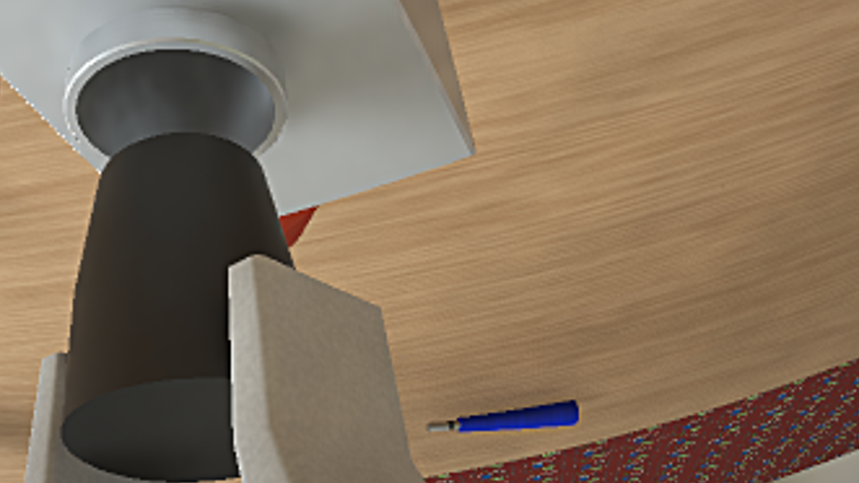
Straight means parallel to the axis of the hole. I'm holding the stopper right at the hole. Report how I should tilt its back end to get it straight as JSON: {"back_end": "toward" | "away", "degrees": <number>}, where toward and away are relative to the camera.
{"back_end": "away", "degrees": 5}

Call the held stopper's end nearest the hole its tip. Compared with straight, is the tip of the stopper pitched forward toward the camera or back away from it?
The tip is pitched back away from the camera.

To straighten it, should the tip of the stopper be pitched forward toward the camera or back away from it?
The tip should be pitched forward toward the camera.

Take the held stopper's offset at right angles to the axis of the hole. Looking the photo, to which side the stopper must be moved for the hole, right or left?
Left

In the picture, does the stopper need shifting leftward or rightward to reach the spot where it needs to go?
It needs shifting leftward.

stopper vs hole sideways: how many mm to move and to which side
1 mm, left

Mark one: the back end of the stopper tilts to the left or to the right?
right

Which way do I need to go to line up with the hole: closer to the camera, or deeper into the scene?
Closer to the camera.

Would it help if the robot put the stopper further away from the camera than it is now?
No

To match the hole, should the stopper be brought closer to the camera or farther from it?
Closer
